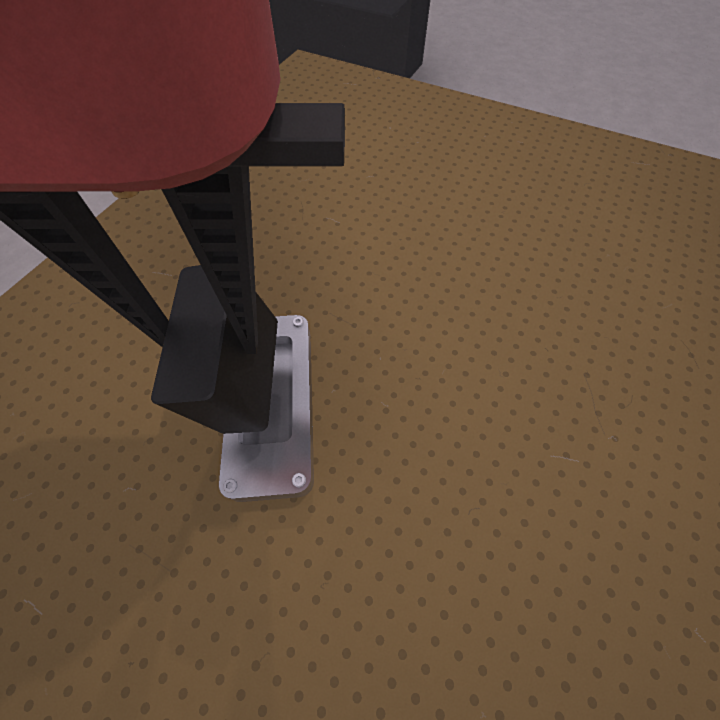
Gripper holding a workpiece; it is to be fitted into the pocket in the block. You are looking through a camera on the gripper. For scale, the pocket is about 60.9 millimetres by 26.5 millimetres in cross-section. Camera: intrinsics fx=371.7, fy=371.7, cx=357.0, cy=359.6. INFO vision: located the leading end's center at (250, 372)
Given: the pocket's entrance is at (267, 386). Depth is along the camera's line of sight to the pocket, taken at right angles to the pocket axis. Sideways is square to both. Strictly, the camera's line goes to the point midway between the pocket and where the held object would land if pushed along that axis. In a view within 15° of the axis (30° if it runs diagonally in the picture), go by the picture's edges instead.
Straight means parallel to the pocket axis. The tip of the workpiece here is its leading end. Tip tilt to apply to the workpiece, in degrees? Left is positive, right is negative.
+11.2°

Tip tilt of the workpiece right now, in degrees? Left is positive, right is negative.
-11.2°

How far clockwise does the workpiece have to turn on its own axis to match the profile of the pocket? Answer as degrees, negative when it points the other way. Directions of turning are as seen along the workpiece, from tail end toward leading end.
-4.3

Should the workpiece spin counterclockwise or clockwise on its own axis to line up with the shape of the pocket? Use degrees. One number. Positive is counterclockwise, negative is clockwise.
4.3
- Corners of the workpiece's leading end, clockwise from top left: (235, 323), (277, 318), (267, 430), (219, 432)
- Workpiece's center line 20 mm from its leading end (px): (229, 355)
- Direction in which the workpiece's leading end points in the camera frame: [0.20, 0.41, 0.89]
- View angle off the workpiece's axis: 35.4°
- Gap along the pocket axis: 18.4 mm
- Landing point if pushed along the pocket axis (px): (259, 388)
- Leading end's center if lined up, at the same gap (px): (258, 370)
